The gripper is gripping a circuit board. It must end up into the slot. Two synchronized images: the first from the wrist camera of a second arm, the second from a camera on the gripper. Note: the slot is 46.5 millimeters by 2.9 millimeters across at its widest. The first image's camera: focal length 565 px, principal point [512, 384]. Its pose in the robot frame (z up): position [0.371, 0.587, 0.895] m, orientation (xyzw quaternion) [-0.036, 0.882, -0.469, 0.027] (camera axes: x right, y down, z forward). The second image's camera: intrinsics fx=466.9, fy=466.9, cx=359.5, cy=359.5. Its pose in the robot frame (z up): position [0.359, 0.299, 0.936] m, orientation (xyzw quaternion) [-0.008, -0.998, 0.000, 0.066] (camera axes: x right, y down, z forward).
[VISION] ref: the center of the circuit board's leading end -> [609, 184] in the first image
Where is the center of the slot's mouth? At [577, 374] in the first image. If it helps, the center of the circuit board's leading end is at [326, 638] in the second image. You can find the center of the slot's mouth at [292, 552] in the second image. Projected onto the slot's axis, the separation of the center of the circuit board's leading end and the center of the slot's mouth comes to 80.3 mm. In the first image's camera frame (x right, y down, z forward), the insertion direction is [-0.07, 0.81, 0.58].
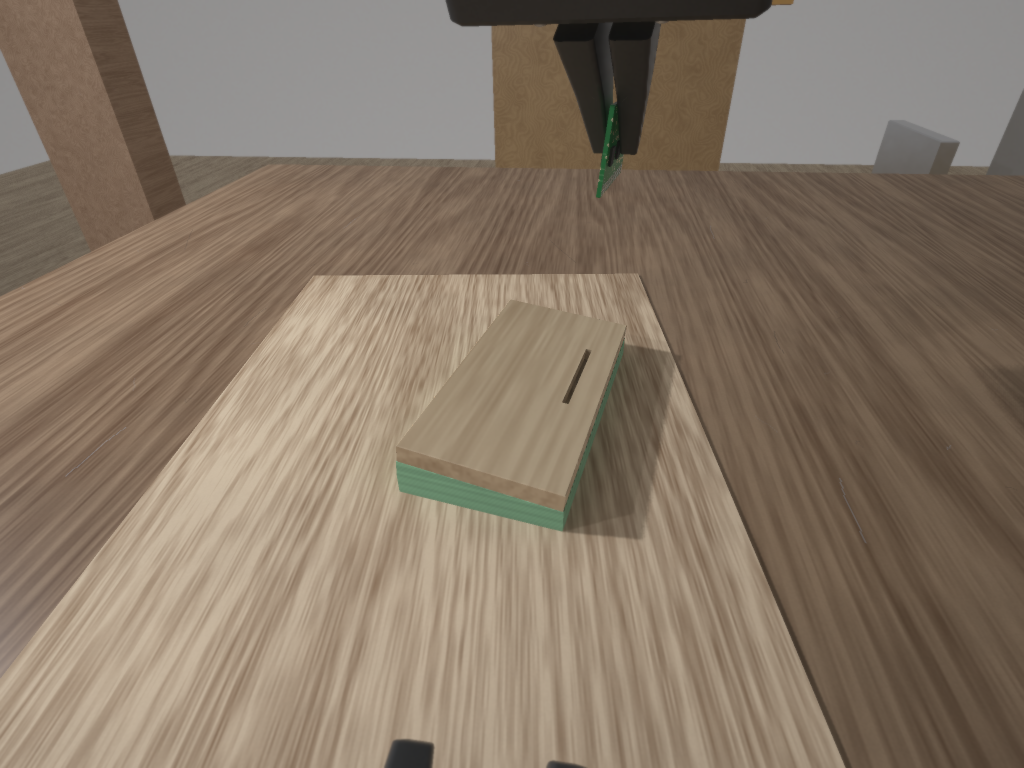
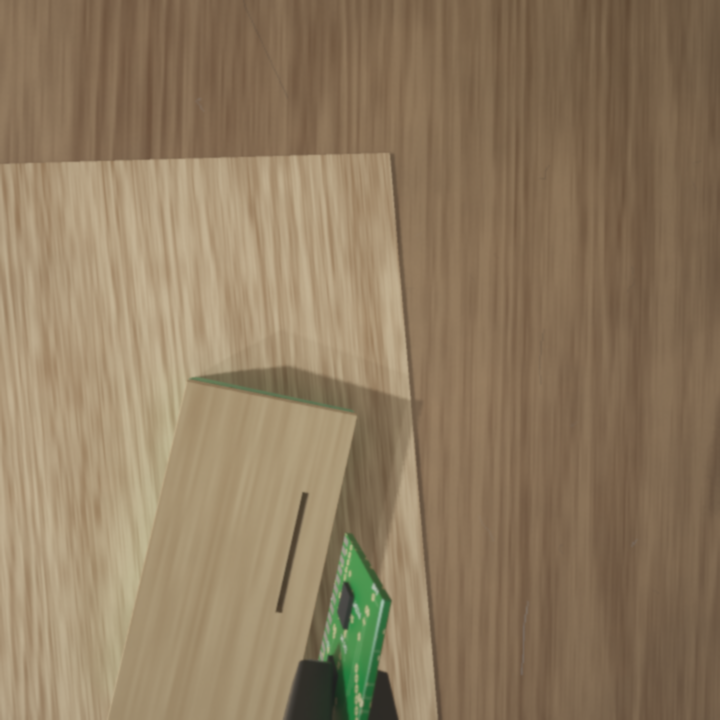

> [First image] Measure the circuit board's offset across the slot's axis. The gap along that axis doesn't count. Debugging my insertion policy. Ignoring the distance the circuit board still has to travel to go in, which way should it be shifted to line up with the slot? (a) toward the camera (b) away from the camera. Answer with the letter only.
a

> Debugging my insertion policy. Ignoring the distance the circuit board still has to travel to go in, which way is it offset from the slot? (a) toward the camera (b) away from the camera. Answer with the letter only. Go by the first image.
b

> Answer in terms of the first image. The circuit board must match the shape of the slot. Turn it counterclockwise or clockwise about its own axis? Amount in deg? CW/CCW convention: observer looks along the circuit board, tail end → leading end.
0°

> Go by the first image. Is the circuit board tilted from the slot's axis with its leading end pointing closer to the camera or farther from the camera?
Closer

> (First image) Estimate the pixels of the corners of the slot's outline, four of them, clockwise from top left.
[586, 348], [591, 350], [568, 404], [561, 402]

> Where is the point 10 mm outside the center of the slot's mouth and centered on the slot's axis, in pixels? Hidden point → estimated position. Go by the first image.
[581, 355]

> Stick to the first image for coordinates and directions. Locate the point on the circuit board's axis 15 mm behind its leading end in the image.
[616, 143]

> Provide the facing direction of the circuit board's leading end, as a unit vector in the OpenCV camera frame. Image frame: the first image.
[-0.08, 0.83, 0.55]

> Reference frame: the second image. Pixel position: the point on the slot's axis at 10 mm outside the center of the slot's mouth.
[294, 564]

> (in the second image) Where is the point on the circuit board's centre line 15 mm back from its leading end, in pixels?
[338, 685]

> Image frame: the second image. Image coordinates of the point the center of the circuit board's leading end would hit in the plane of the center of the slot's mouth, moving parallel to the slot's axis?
[294, 511]

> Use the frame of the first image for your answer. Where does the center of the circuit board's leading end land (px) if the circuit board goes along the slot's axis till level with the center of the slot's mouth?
[579, 356]

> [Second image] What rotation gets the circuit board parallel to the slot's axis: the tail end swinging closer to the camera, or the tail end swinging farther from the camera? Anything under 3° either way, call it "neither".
neither

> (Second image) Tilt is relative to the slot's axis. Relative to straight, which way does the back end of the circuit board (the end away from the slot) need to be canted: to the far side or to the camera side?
Far side

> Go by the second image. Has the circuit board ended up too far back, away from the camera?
No

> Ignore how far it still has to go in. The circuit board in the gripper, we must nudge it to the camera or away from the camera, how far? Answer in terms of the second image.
Away from the camera, 15.0 mm.
